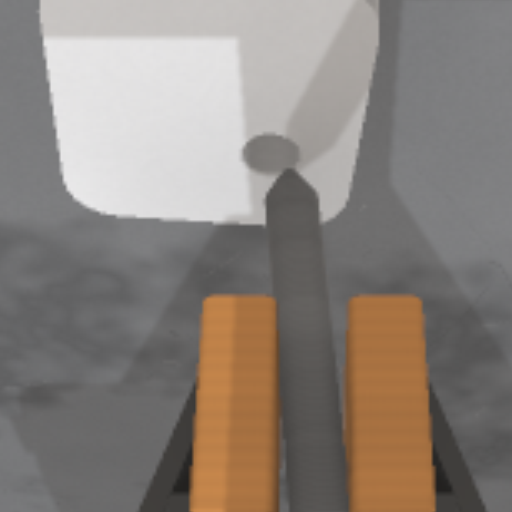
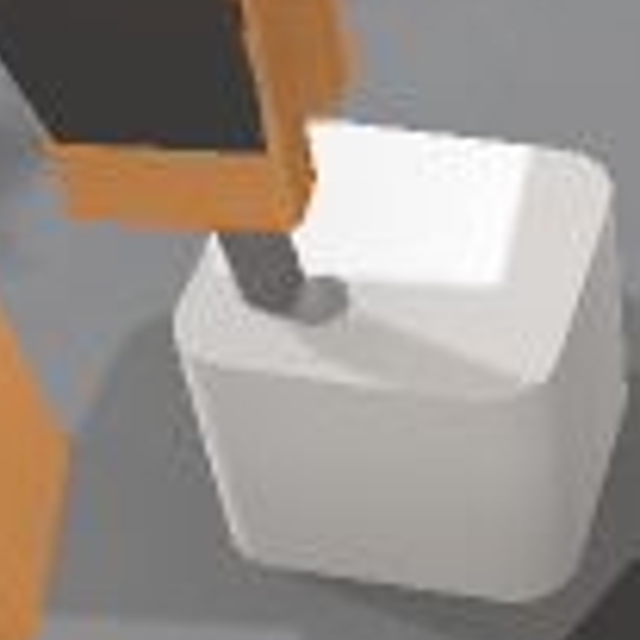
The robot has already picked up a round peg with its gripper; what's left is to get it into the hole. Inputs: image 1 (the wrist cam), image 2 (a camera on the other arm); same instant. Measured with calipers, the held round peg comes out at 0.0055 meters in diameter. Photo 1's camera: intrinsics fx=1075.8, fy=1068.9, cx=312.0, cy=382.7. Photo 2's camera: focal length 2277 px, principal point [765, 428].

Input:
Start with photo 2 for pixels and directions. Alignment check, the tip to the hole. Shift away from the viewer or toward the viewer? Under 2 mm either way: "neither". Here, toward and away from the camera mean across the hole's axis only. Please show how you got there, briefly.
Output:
Photo 2: tip at [282, 310], hole at [315, 298]
Photo 1: tip at [289, 173], hole at [270, 155]
Let g be the gap along the axis, d the offset away from photo 2's camera, and s the offset to the right in photo 2
s ≈ -2.8 mm
In photo 2 it looks -0.4 mm out along the axis: 0.71 g + 0.7 d + 0.01 s = -0.4
In photo 1 it looks 1.9 mm across the axis (right is positive): -0.91 d - 0.41 s = 1.9
Solving: g = 0.3 mm, d = -0.8 mm
=> neither
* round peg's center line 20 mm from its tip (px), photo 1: [304, 341]
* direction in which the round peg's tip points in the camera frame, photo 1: [-0.08, -0.89, 0.45]
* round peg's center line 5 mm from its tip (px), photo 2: [267, 270]
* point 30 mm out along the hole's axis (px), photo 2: [252, 8]
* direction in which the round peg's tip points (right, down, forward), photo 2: [0.08, 0.59, 0.80]
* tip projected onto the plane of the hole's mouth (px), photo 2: [283, 312]
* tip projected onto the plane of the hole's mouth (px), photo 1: [289, 171]
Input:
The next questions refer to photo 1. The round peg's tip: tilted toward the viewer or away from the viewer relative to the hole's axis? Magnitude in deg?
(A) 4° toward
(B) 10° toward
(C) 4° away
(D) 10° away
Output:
A
